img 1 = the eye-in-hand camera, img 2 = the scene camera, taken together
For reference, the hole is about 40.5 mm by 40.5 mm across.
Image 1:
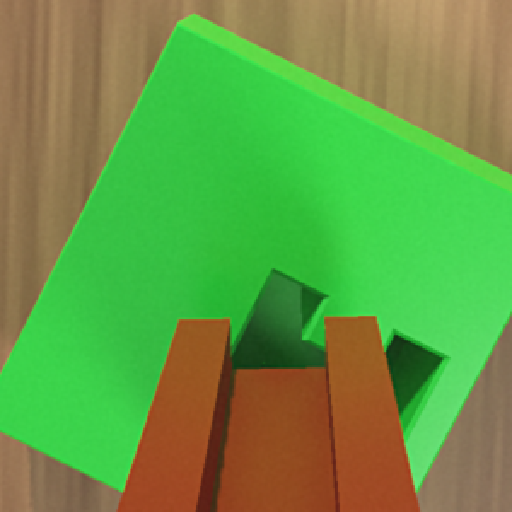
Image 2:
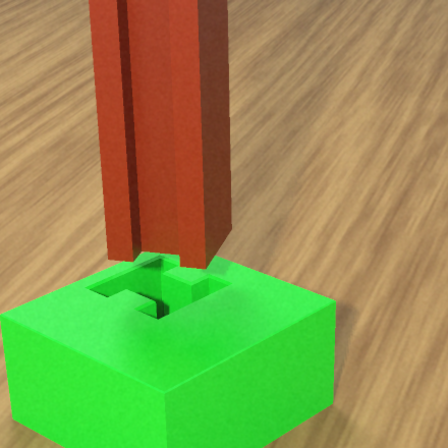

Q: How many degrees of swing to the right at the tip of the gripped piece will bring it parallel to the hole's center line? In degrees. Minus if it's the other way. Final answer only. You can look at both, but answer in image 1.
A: 0

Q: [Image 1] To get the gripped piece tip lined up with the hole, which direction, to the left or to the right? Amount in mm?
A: right, 7.5 mm

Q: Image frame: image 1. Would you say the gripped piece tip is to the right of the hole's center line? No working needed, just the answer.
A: no

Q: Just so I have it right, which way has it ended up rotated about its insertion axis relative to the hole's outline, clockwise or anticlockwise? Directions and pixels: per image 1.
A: Anticlockwise

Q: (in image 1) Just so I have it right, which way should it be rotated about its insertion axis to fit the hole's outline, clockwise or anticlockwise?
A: Clockwise

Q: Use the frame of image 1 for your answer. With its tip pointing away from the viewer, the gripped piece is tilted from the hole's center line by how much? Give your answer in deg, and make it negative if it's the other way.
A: 0

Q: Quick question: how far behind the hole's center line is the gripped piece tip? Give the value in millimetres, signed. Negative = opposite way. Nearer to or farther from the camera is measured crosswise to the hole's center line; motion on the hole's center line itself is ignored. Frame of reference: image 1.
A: -3.8

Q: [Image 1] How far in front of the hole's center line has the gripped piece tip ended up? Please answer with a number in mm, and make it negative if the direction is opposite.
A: 3.8
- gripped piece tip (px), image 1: (279, 414)
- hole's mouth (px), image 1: (316, 400)
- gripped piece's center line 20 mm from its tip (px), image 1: (278, 450)
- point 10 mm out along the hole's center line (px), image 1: (316, 415)
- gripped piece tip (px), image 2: (171, 244)
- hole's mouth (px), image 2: (159, 285)
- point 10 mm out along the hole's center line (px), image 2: (157, 263)
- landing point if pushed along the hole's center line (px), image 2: (173, 291)
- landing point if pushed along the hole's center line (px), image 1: (280, 383)
